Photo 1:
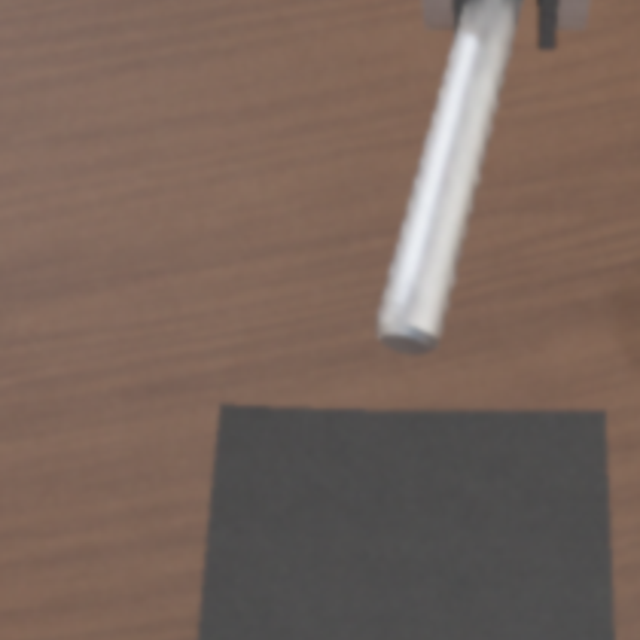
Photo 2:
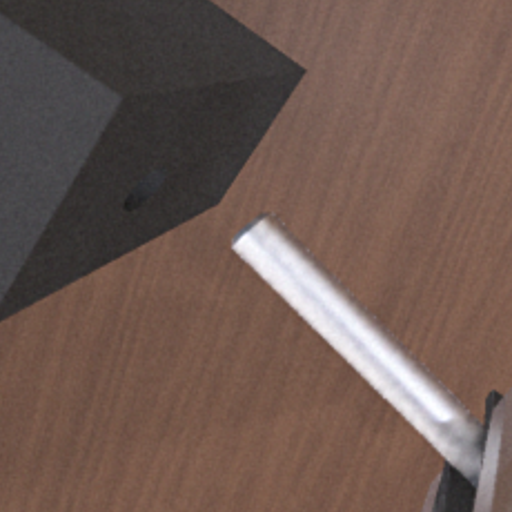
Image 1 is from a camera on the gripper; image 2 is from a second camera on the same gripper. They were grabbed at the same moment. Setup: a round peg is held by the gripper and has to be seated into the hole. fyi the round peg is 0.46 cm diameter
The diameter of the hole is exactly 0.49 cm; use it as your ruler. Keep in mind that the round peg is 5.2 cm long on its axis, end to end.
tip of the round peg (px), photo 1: [404, 344]
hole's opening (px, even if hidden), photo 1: [436, 468]
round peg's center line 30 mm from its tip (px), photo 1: [492, 9]
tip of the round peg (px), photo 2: [248, 225]
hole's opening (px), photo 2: [145, 189]
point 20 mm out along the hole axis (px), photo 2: [330, 314]
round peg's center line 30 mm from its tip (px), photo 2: [468, 445]
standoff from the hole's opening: 9.1 mm
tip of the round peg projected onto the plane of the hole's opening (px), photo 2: [163, 167]
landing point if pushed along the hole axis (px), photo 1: [400, 471]
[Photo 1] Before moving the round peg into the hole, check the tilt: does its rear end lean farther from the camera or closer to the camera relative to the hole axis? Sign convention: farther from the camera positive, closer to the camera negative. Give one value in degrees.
-1.1
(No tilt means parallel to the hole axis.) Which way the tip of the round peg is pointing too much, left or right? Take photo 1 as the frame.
It points too much to the left.
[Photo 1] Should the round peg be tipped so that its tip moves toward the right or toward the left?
Its tip should move toward the right.
